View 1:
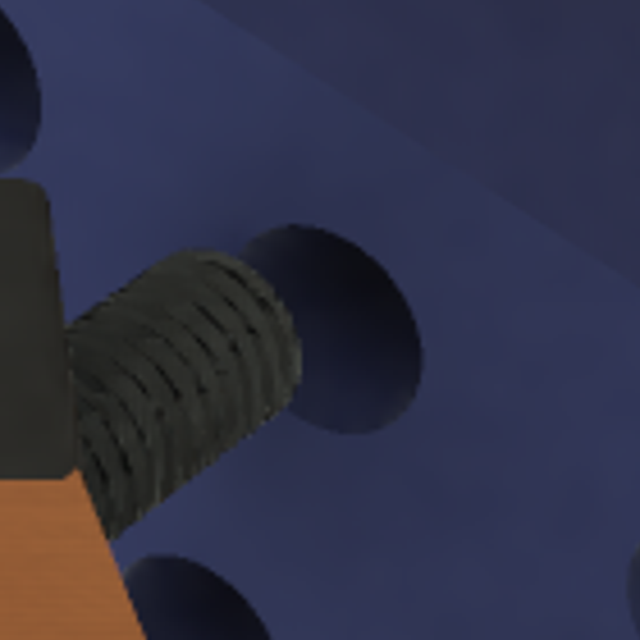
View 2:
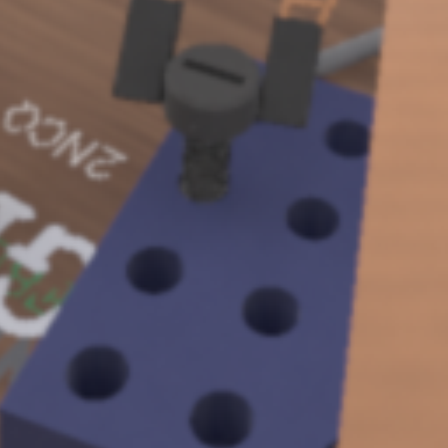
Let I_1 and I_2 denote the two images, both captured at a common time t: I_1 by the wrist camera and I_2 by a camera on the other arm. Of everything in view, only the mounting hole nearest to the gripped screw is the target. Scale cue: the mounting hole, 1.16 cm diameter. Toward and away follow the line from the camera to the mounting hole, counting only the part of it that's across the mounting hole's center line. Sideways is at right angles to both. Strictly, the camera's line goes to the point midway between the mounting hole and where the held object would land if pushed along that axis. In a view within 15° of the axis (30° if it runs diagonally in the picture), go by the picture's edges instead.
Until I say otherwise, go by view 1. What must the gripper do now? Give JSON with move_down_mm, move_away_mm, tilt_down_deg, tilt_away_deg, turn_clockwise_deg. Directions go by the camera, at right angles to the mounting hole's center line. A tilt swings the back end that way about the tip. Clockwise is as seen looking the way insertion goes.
{"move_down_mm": 2.8, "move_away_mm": -2.6, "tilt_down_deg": 0, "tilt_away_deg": 0, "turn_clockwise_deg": 0}
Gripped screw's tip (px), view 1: (224, 332)
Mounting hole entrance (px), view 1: (322, 330)
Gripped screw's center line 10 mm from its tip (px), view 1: (102, 421)
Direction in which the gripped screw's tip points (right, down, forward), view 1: [0.69, -0.46, 0.56]
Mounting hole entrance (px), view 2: (204, 182)
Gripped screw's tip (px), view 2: (203, 186)
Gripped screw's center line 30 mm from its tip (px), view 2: (213, 82)
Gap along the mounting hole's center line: 3 mm
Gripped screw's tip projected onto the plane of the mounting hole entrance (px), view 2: (202, 196)
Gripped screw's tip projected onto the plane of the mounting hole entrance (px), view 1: (257, 308)
